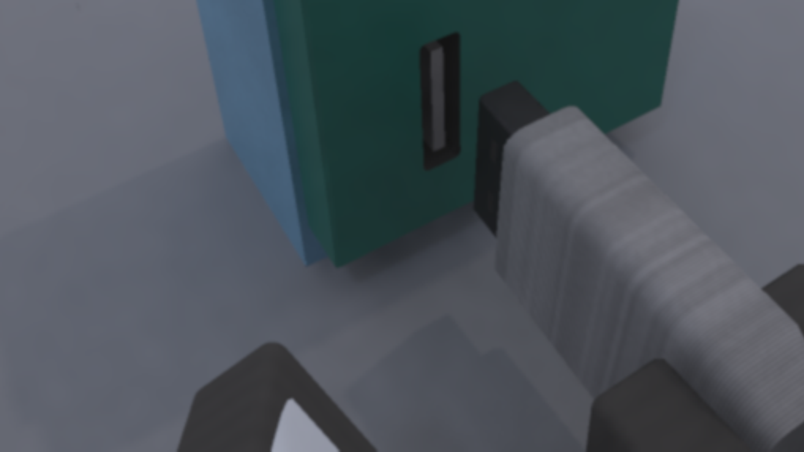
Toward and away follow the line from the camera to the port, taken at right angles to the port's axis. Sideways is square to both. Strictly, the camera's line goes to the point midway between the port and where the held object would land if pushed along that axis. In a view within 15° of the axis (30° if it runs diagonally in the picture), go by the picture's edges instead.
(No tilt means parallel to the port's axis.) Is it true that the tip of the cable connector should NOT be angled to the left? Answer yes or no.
no

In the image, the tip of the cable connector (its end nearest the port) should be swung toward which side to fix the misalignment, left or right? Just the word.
left

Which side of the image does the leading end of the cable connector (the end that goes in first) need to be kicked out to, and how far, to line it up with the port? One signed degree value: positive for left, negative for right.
3°

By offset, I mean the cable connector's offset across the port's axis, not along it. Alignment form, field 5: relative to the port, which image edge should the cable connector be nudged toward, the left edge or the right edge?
Left edge

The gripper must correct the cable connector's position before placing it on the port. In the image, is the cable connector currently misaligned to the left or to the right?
To the right

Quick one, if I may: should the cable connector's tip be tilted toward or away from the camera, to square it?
Away

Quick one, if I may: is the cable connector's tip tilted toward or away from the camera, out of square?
Toward

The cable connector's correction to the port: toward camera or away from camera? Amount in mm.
Toward camera, 3.0 mm.

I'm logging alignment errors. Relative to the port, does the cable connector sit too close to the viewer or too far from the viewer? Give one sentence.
It sits too far from the viewer.

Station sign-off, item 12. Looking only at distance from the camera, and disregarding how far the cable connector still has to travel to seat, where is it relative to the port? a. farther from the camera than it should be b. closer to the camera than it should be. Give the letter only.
a
